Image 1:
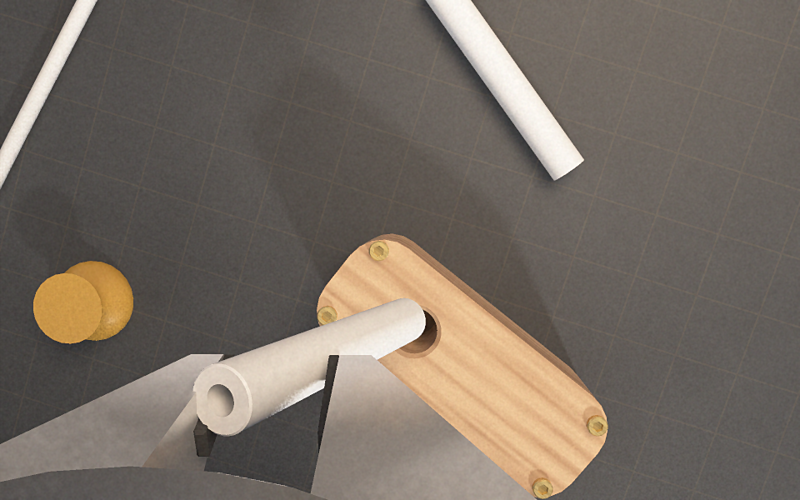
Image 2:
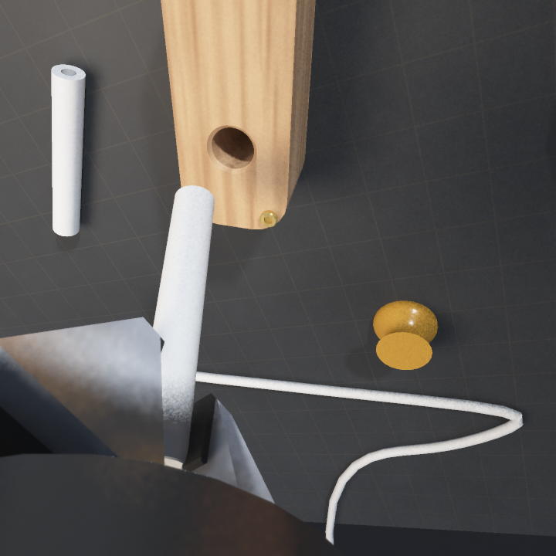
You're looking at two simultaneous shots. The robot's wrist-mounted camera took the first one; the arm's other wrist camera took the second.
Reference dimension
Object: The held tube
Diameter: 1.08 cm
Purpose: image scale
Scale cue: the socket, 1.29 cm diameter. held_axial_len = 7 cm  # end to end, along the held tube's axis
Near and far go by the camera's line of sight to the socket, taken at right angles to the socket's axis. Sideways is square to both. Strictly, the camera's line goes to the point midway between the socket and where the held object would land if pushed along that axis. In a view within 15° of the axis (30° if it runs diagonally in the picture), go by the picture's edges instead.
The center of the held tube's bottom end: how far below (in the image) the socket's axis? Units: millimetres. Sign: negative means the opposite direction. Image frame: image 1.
-7
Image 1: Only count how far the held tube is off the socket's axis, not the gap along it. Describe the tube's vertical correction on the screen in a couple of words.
Move it down
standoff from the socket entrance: 20 mm
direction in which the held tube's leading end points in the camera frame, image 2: [0.02, -0.83, 0.56]
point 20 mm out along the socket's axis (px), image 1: (410, 348)
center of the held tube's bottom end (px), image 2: (194, 199)
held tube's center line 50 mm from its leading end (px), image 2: (171, 370)
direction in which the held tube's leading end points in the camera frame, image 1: [0.39, -0.07, 0.92]
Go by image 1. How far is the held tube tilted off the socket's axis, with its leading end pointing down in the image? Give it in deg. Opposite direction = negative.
0
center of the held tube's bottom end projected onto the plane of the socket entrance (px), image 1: (408, 306)
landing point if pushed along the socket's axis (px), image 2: (217, 165)
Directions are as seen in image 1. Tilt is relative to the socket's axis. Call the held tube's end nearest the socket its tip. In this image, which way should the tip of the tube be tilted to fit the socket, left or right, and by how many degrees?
Left, 20 degrees
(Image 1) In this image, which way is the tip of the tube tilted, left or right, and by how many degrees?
Right, 20 degrees
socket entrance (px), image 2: (231, 150)
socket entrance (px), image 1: (413, 331)
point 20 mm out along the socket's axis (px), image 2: (209, 184)
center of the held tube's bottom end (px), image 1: (405, 319)
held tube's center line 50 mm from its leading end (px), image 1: (294, 368)
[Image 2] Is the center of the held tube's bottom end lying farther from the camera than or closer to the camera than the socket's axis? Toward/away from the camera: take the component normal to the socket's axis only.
farther
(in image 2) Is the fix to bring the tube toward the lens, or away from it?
Toward the lens, 7 mm.
